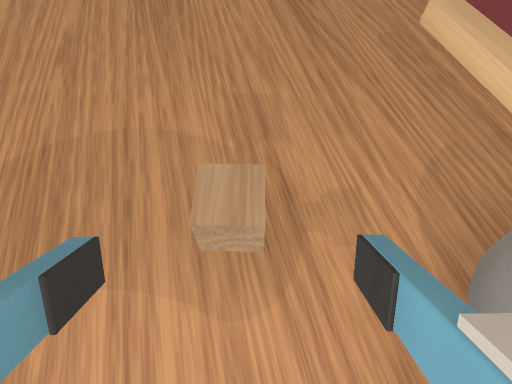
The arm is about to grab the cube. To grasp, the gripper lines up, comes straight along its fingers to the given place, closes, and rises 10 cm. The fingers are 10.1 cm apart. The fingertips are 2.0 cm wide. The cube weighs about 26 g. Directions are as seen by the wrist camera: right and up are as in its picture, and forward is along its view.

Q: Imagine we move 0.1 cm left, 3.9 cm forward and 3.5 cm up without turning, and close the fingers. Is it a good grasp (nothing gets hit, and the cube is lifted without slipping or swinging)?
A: Yes.

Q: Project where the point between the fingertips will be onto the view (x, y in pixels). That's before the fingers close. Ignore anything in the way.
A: (233, 176)
